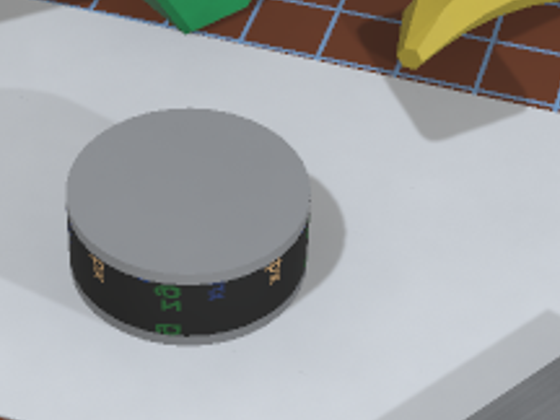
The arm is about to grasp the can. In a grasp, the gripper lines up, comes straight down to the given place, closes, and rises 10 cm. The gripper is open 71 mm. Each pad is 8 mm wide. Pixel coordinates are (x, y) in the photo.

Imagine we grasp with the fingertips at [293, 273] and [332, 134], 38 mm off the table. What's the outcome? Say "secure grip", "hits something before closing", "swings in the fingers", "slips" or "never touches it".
never touches it
